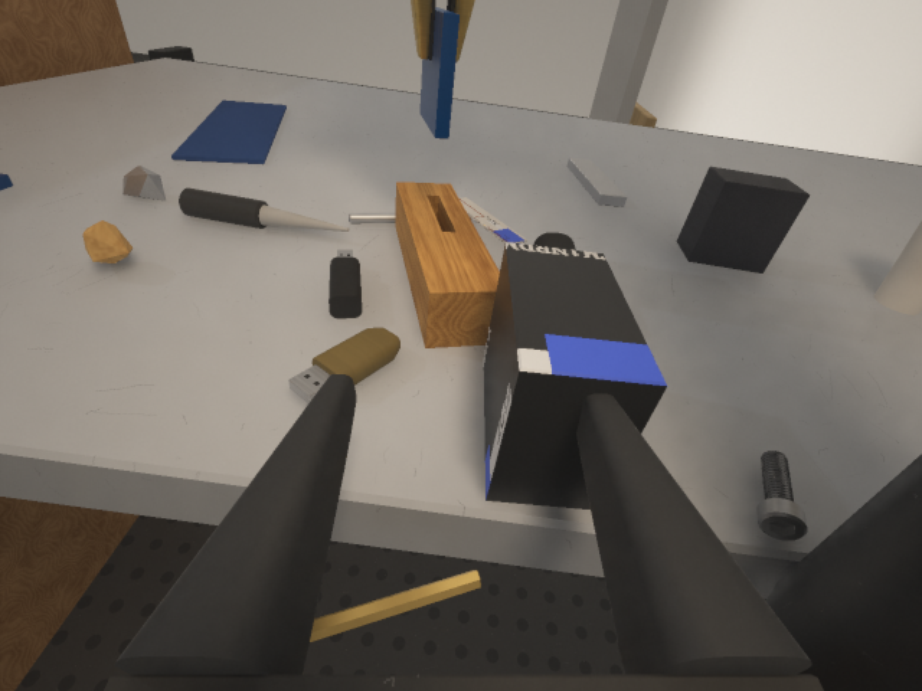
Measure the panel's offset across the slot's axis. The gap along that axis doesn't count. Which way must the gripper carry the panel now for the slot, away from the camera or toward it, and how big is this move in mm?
Toward the camera, 14.8 mm.
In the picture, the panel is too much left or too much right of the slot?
Too much left
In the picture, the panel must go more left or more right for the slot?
More right
